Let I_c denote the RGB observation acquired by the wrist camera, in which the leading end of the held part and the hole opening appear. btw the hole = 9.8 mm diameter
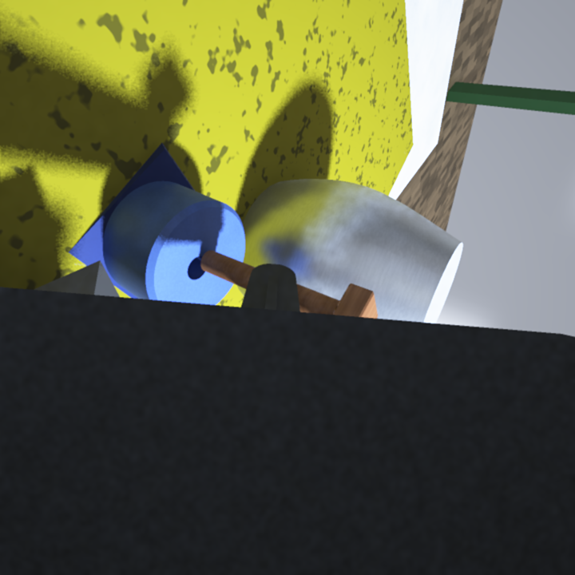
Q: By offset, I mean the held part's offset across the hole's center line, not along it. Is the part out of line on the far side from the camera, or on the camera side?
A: On the far side from the camera, 2 mm.

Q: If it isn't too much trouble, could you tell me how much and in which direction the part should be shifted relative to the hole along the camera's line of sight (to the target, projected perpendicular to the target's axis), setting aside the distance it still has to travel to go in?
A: 2 mm toward the camera

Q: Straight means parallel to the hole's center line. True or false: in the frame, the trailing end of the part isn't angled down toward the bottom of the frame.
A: True

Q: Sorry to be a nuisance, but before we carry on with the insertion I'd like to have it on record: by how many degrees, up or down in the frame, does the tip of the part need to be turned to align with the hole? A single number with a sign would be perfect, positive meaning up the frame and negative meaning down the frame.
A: +4.2°

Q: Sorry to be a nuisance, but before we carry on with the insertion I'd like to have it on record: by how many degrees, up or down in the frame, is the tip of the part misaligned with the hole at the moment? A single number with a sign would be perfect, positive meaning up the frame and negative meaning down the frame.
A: -4.2°

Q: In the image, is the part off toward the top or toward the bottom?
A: Top

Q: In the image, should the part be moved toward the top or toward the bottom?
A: Bottom

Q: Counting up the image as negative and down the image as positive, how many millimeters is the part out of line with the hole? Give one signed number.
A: -5 mm
